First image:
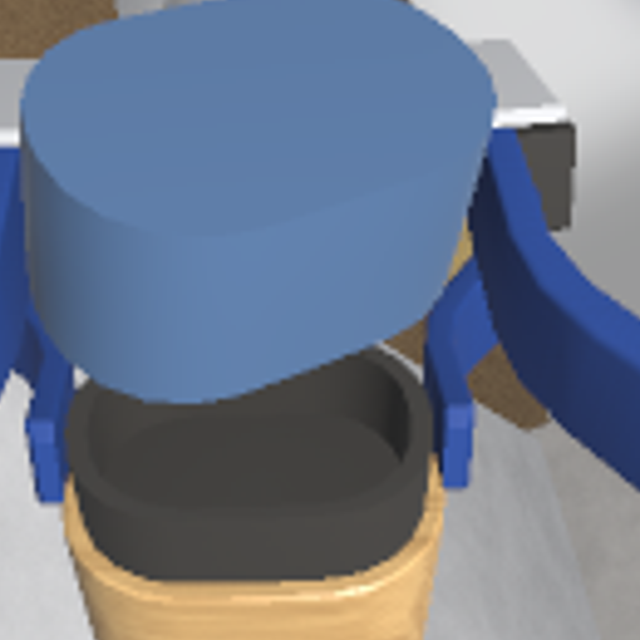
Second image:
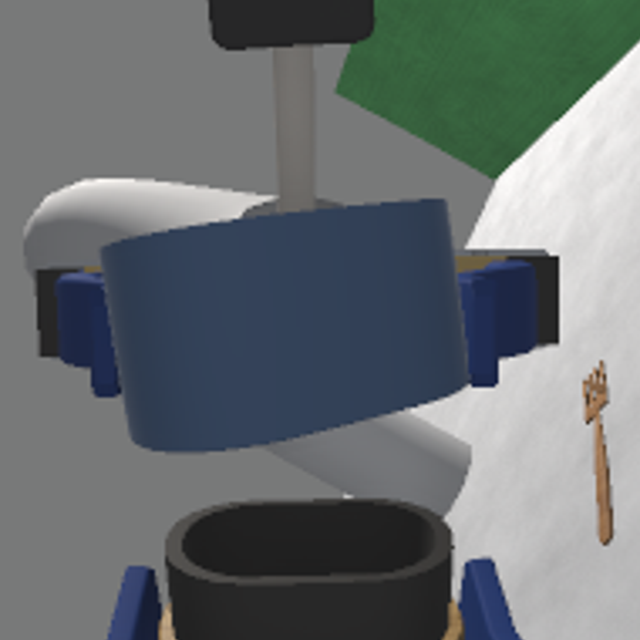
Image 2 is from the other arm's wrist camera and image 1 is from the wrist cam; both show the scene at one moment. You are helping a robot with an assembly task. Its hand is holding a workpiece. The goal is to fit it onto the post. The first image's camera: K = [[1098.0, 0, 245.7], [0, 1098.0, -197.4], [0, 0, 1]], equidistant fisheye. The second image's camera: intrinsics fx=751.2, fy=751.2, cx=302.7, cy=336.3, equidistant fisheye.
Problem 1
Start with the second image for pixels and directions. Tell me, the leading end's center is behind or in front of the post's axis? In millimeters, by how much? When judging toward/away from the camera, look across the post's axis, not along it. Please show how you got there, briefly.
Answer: The second image: leading end at [303, 406], post at [308, 536]
The first image: leading end at [244, 262], post at [248, 423]
Let g be the gap along the axis, d the offset away from the second image's camera, and s the offset to the right in the second image
s ≈ -0.3 mm
In the second image it looks 18.2 mm out along the axis: 0.9 g + 0.44 d = 18.2
In the first image it looks 18.8 mm out along the axis: 0.63 g - 0.78 d + 0.01 s = 18.8
Solving: g = 22.9 mm, d = -5.6 mm
Answer: in front, 5.6 mm
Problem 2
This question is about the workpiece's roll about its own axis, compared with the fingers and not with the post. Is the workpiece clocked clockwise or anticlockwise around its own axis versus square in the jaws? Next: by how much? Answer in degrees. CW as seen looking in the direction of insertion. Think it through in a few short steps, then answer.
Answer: Across its leading end, its midline runs from [134, 445] to [443, 372]
Square in the fingers, that would run from [134, 429] to [474, 381]
So it's rolled about 26° anticlockwise
Answer: anticlockwise, 26°
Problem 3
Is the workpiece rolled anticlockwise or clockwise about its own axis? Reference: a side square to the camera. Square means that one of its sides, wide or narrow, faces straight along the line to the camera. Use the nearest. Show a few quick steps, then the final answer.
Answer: Across its leading end, its midline runs from [134, 445] to [443, 372]
Square to the camera, that would run from [133, 430] to [473, 380]
So it's rolled about 25° anticlockwise
Answer: anticlockwise
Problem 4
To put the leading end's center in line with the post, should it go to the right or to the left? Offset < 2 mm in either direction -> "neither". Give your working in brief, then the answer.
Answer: Leading end at [303, 406], post at [308, 536]
Gap along the axis ≈ 23.0 mm
Pushed straight on, it lands at [307, 552]
Its miss has a component of 2.1 px to the left
Scale that way ≈ 6.51 px/mm
Offset = 2.1 / 6.51 = 0.3 mm
Answer: neither
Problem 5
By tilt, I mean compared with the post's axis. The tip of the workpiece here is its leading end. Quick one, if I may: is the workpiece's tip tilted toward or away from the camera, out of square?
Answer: Toward
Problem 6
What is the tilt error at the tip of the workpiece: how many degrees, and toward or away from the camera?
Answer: 5° toward the camera
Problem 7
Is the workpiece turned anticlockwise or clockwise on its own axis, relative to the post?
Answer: anticlockwise
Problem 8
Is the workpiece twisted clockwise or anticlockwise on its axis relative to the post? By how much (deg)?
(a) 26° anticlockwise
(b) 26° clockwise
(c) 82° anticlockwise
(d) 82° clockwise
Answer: a
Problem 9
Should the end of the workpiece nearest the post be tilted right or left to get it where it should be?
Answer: left
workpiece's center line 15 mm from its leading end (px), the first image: [256, 169]
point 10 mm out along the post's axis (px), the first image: [246, 371]
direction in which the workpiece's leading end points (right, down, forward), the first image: [-0.09, 0.91, 0.40]
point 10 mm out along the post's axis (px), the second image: [307, 478]
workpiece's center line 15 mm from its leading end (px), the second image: [287, 301]
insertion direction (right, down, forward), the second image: [0.02, 0.98, 0.19]
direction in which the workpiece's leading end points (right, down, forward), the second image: [0.14, 0.99, 0.09]
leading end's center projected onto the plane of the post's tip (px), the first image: [250, 390]
